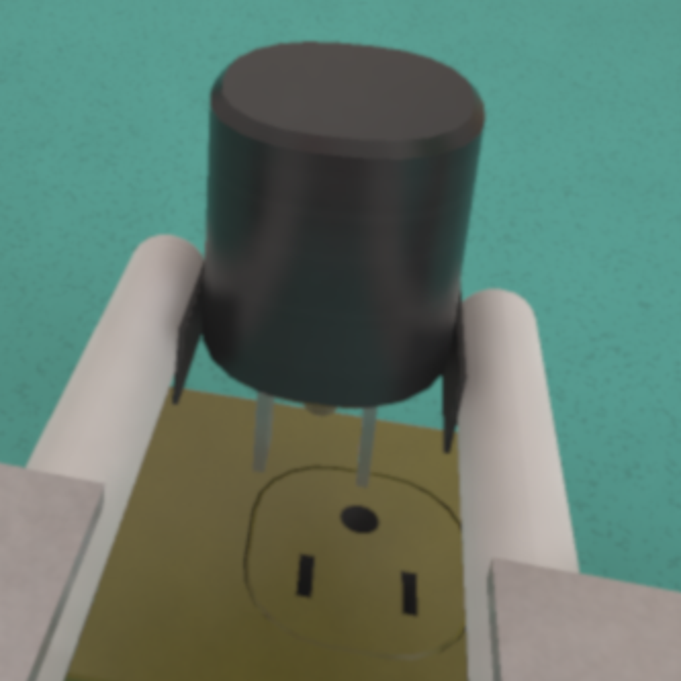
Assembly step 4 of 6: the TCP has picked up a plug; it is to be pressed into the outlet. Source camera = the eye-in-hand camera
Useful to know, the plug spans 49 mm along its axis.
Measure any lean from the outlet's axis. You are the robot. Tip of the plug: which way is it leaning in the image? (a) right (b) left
a
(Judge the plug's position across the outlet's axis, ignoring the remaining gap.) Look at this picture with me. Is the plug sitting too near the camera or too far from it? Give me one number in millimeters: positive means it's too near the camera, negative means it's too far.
-7.5 mm
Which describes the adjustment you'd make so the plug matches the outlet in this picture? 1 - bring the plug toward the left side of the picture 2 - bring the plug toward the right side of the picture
2
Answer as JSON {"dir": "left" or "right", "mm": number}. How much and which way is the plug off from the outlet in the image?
{"dir": "left", "mm": 7.8}
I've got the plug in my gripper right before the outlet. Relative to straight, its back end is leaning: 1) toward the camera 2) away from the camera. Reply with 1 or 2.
1
